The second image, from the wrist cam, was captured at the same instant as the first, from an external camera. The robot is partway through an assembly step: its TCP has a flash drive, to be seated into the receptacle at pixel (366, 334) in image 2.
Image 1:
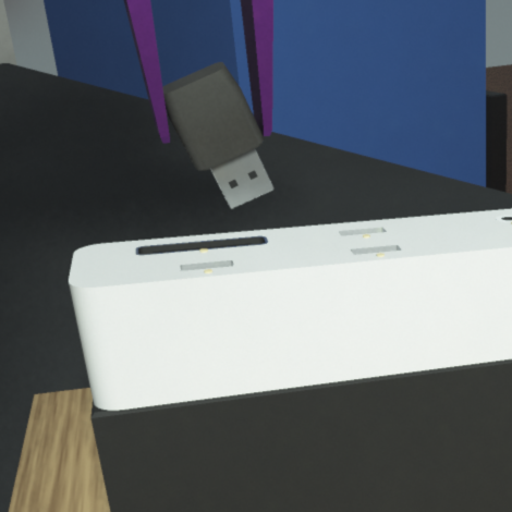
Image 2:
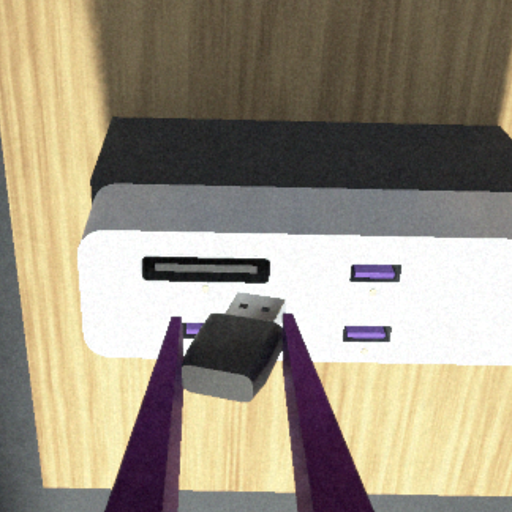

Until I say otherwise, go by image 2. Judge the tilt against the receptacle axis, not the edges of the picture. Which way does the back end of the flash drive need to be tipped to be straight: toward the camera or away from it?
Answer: The back end needs to be tipped toward the camera.

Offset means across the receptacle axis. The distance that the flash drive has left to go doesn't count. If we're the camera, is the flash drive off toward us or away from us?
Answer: toward us

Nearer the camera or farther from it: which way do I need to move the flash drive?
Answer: Farther from it.

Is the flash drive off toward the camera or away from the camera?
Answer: toward the camera

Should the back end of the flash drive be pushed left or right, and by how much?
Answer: Right, 20.8°

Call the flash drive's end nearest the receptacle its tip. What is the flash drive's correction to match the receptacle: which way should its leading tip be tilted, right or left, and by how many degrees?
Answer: Left, 20.8 degrees

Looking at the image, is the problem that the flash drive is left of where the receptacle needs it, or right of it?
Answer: It's left of it.

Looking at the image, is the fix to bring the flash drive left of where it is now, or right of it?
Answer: The fix is to bring it right.

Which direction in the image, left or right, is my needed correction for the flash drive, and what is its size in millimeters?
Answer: Right, 24 mm
